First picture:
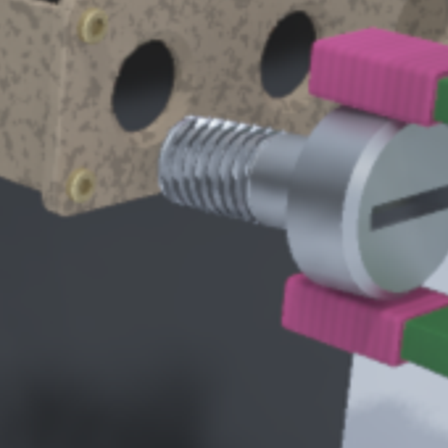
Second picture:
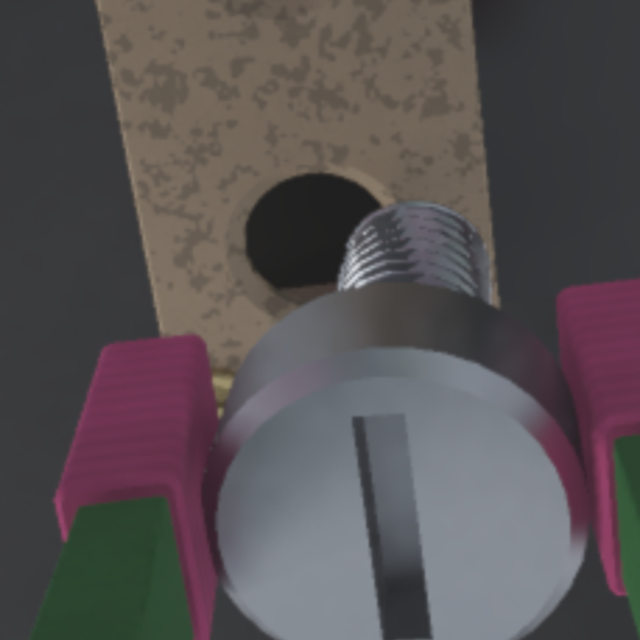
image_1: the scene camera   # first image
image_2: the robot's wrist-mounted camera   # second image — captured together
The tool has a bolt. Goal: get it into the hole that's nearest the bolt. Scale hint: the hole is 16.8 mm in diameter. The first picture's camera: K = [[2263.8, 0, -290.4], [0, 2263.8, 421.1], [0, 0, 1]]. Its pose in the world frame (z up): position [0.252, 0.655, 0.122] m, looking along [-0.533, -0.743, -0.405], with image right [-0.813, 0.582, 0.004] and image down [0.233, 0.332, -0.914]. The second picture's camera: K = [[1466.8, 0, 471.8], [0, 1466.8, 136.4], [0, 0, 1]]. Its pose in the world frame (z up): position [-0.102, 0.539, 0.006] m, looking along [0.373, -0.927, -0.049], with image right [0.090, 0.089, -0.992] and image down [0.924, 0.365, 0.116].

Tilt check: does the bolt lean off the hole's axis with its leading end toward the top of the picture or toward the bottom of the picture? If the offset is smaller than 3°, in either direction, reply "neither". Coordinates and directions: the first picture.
down

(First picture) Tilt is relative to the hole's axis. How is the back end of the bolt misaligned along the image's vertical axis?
Tilted up

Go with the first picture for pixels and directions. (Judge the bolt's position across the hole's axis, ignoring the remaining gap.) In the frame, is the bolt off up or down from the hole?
down

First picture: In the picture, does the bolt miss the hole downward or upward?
It misses downward in the picture.

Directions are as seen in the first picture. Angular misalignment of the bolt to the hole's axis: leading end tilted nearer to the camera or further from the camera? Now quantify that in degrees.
1° further

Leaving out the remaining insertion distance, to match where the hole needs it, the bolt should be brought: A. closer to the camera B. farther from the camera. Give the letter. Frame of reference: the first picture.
A

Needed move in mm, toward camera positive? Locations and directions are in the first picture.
4.4 mm

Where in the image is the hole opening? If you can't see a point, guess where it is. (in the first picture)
[153, 89]

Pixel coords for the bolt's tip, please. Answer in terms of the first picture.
[186, 160]

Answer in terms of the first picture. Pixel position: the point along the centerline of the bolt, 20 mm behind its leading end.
[277, 179]

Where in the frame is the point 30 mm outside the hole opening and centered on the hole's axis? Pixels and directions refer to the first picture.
[287, 130]

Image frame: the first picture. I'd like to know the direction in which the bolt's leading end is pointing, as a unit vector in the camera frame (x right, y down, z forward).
[-0.59, -0.24, 0.77]

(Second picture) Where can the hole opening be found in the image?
[318, 246]

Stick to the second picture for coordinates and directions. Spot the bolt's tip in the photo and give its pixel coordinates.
[416, 264]

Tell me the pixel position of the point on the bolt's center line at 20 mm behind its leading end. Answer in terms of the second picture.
[408, 357]

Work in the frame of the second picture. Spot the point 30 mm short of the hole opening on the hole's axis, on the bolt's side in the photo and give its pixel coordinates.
[315, 387]

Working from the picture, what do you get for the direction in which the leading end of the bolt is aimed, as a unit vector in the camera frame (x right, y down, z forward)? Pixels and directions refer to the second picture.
[0.00, -0.36, 0.93]

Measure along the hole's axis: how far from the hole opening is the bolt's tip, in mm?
8.4 mm

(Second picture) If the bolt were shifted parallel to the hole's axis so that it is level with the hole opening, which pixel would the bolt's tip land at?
[412, 230]

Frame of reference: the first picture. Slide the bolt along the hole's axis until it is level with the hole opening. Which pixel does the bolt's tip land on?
[150, 148]
